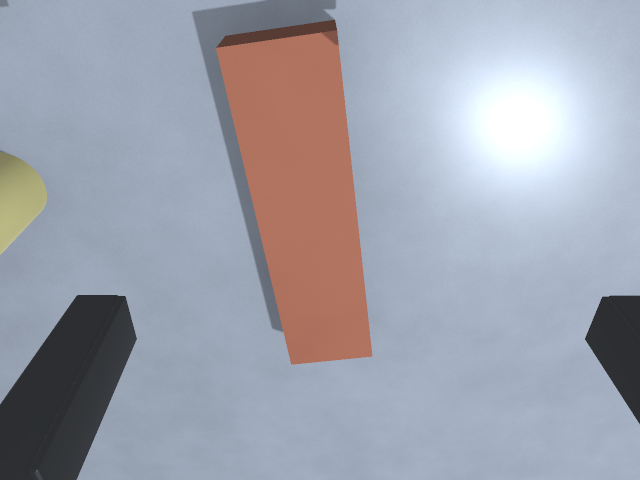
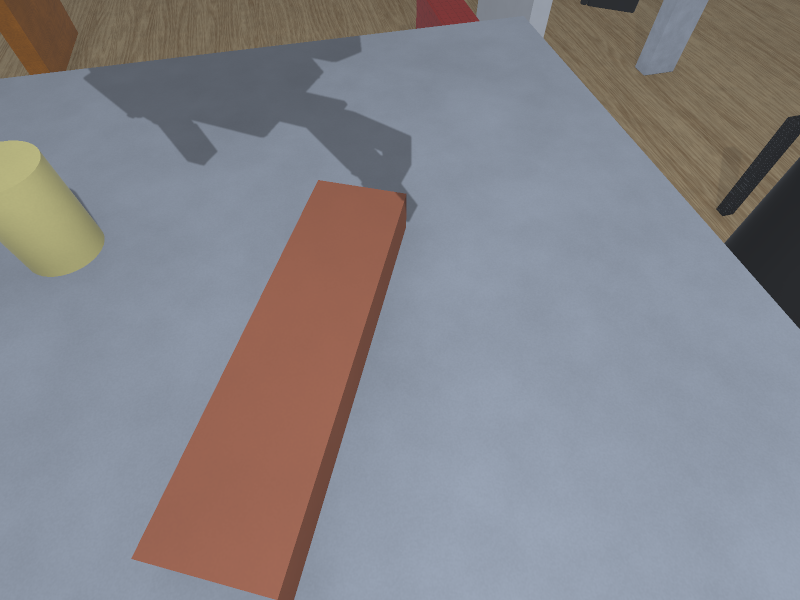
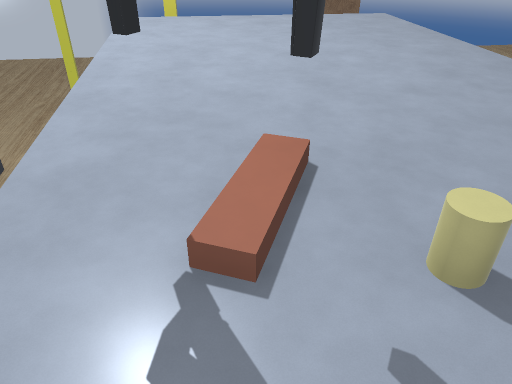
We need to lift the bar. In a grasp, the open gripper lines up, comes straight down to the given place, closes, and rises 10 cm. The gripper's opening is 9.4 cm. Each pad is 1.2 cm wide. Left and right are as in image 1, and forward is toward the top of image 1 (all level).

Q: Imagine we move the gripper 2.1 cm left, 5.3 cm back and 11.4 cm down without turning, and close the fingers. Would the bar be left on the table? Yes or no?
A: No
